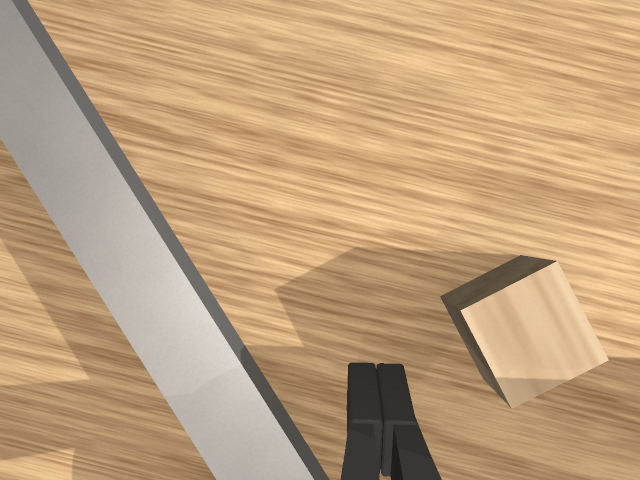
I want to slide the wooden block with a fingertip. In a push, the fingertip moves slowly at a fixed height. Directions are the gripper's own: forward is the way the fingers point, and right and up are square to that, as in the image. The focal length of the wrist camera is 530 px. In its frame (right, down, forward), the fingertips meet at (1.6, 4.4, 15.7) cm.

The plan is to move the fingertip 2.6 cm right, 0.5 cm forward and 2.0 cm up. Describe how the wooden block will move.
It slides, and turns clockwise by about 25° (seen from above).

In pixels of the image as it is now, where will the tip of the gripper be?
(466, 320)

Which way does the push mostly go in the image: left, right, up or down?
right
